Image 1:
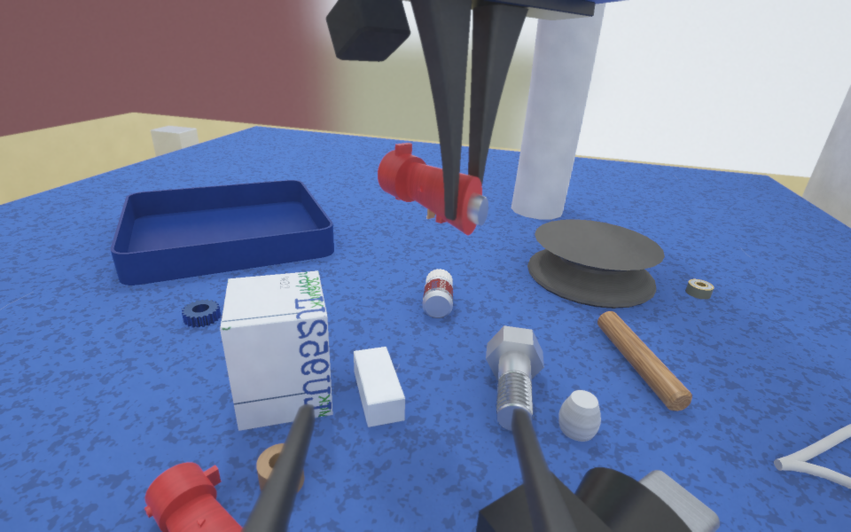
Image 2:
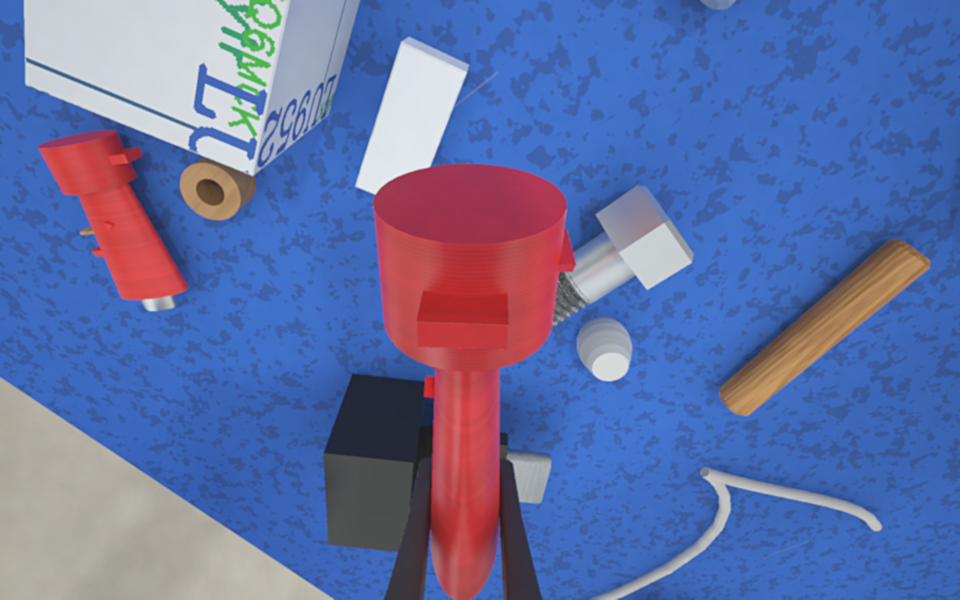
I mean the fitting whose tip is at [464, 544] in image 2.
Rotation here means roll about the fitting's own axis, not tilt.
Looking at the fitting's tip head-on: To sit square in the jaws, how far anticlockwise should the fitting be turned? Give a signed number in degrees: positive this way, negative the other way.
-2
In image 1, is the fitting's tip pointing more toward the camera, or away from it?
Toward
